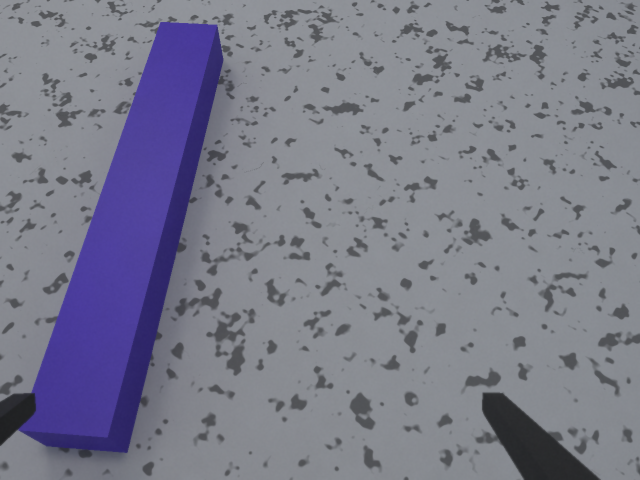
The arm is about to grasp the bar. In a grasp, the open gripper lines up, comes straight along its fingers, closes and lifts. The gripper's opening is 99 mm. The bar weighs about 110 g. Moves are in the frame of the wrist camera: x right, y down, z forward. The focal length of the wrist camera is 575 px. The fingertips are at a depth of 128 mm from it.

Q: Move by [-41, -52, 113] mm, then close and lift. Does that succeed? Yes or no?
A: Yes
